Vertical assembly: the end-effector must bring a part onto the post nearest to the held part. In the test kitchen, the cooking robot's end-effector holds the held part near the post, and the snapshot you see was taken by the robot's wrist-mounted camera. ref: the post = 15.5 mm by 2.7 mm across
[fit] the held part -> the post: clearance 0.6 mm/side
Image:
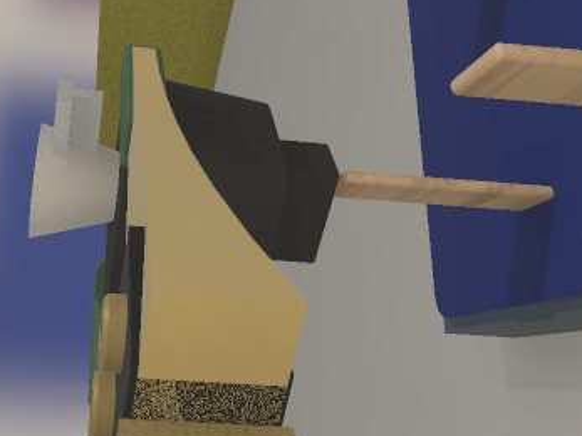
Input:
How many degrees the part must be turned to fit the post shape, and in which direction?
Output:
39° clockwise
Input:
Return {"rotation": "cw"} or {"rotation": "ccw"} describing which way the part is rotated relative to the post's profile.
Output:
{"rotation": "ccw"}
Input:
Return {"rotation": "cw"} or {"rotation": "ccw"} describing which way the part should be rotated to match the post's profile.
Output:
{"rotation": "cw"}
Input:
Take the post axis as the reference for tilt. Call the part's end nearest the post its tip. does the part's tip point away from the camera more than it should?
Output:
yes
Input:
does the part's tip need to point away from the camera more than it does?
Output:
no
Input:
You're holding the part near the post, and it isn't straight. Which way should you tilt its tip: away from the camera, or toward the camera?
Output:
toward
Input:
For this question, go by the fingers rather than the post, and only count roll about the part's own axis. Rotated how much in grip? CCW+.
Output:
-5°
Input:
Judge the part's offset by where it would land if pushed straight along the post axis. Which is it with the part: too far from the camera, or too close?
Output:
Too close to the camera, 6 mm.
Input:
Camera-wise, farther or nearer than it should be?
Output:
Nearer
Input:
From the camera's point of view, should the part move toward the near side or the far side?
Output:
Toward the far side.
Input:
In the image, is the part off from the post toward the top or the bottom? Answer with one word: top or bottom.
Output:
bottom
